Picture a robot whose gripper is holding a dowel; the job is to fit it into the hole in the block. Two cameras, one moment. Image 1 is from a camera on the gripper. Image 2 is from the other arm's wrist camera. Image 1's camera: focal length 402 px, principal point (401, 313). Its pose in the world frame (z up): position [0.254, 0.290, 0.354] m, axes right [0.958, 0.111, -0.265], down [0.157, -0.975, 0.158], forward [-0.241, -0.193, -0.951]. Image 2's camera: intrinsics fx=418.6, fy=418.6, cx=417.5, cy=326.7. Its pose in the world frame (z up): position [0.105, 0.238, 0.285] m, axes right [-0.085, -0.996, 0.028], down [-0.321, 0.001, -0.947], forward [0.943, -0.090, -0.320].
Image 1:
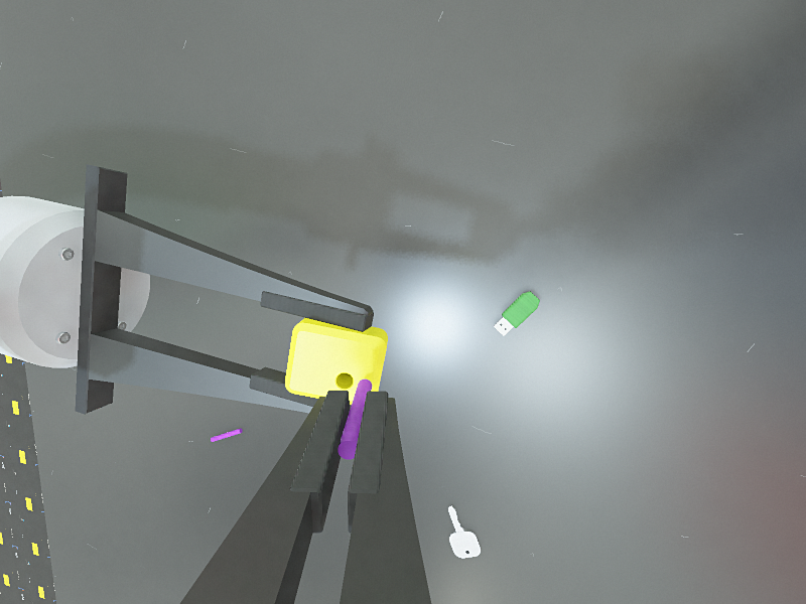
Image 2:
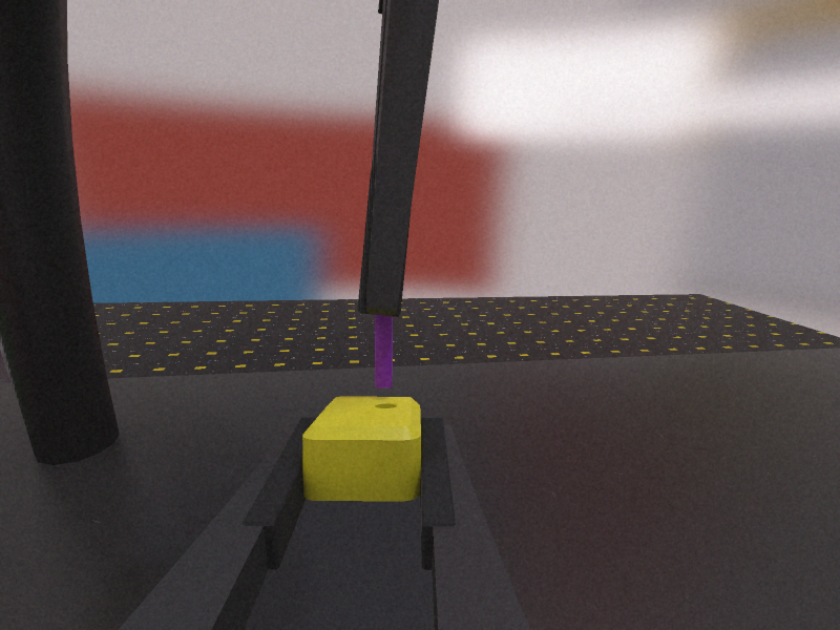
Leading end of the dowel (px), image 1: (364, 385)
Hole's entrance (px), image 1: (344, 381)
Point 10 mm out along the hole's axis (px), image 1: (340, 392)
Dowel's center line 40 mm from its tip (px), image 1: (349, 446)
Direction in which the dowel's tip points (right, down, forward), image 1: [0.01, -0.19, 0.98]
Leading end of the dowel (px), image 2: (383, 386)
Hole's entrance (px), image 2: (385, 405)
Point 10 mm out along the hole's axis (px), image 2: (385, 368)
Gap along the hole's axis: 4 mm
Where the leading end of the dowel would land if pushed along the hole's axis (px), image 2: (383, 398)
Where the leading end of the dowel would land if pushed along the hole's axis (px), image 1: (365, 382)
